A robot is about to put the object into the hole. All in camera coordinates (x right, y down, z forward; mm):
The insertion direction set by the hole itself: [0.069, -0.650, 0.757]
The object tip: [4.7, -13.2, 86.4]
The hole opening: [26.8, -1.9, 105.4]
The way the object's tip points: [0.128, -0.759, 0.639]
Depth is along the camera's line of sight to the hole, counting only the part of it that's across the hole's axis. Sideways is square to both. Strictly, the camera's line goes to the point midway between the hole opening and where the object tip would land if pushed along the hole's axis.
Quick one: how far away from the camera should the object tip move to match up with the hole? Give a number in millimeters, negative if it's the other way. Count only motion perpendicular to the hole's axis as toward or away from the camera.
24.5
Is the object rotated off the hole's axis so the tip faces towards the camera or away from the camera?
Towards
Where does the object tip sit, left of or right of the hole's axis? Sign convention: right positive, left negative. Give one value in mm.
-17.4
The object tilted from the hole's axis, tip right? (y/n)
Yes
